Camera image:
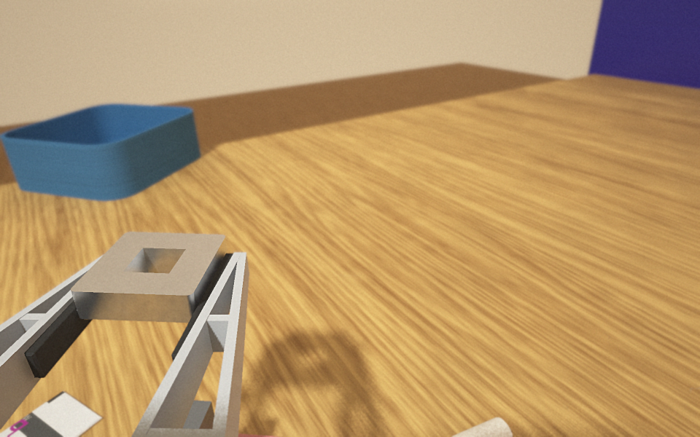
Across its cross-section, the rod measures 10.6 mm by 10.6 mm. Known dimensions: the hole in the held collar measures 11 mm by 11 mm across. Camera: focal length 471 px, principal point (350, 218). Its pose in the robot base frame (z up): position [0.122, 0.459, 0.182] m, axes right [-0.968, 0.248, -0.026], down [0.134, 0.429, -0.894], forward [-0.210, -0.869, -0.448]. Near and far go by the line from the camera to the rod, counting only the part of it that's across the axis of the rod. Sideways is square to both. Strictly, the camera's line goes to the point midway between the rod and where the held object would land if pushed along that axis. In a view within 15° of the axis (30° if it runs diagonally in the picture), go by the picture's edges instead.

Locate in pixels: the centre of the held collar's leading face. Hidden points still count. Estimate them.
(160, 286)

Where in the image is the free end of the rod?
(187, 414)

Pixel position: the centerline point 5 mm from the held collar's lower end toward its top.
(157, 269)

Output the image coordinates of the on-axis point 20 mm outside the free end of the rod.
(173, 361)

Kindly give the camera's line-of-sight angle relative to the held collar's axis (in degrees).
57°

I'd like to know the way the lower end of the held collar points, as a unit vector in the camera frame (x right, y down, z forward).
[-0.01, 0.89, 0.45]

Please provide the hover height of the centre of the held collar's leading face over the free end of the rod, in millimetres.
42.2 mm

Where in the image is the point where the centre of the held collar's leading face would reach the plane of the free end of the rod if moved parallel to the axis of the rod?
(190, 406)

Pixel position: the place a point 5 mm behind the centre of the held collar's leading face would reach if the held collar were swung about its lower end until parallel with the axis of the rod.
(156, 269)

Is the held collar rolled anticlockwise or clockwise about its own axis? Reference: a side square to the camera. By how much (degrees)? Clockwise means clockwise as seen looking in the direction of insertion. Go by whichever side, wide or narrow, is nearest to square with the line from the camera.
clockwise, 28°

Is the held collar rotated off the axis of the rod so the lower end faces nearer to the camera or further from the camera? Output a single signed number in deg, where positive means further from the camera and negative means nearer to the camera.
1

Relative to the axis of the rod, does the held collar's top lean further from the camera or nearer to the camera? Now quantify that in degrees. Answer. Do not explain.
nearer, 1°

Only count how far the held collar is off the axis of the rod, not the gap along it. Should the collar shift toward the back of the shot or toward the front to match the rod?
Toward the front

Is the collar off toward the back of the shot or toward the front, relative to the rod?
Toward the back

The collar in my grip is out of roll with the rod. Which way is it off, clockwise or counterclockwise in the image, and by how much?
Counterclockwise, by 3°.

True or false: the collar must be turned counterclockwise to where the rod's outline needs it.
False

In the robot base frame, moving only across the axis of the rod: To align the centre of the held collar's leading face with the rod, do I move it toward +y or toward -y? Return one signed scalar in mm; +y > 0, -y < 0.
2.7

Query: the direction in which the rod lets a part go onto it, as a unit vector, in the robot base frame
[0.00, 0.00, -1.00]

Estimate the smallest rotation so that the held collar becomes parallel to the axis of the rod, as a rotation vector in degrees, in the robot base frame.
[1, 2, 0]

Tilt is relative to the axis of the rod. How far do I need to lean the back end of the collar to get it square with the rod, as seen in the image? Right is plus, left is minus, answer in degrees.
-2°

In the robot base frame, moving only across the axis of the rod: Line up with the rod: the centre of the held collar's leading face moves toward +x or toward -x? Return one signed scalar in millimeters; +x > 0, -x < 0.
0.9
